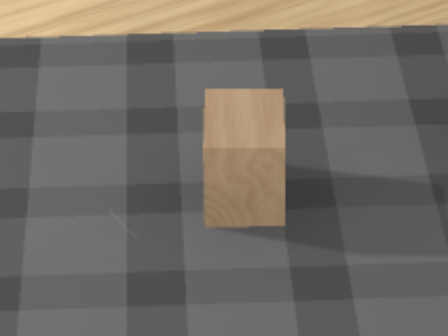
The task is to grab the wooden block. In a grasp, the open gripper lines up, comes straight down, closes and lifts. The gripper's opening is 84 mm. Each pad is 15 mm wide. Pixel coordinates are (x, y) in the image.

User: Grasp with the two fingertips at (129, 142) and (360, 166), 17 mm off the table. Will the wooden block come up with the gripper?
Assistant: Yes.
